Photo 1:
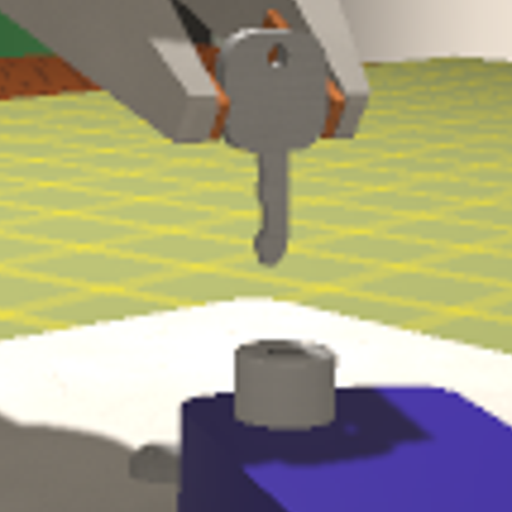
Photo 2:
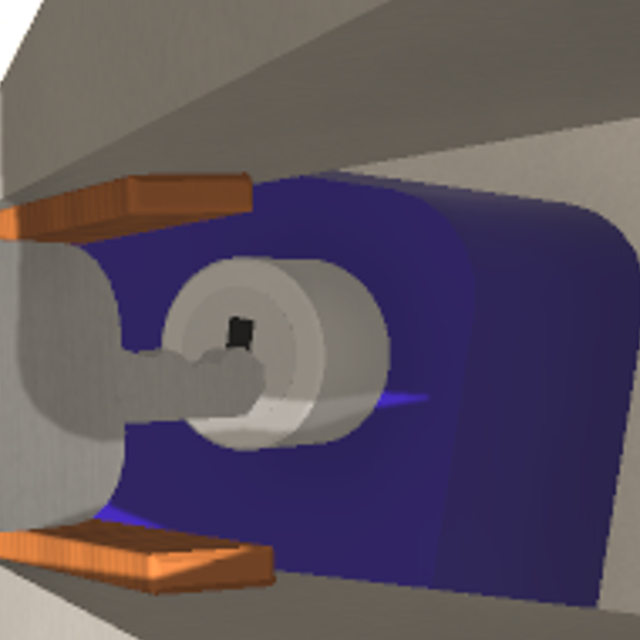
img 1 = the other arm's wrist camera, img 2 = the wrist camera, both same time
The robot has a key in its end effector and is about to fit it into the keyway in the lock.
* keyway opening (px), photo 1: [285, 350]
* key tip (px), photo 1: [268, 265]
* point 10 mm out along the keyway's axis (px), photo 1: [287, 293]
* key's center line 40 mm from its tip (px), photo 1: [273, 31]
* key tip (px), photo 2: [252, 377]
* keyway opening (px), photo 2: [237, 353]
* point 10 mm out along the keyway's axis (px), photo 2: [172, 355]
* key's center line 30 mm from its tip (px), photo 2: [17, 384]
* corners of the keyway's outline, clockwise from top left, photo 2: [230, 315], [255, 320], [245, 392], [220, 386]
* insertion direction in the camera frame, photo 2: [0.72, 0.02, 0.70]
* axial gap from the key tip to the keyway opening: 12.9 mm
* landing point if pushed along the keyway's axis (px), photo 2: [335, 373]
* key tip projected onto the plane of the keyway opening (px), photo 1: [266, 337]
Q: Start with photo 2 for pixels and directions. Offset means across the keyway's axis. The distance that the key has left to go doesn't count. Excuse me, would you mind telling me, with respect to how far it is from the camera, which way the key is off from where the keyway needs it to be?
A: Too near the camera
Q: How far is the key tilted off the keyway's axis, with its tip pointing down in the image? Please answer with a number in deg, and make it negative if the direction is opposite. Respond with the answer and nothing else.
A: 1
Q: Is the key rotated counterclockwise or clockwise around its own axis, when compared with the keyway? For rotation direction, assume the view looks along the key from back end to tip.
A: counterclockwise
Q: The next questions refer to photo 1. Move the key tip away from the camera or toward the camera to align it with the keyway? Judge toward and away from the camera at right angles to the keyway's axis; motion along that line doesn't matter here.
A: toward
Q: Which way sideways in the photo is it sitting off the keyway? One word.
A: left
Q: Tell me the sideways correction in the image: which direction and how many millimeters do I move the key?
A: Right, 3.5 mm
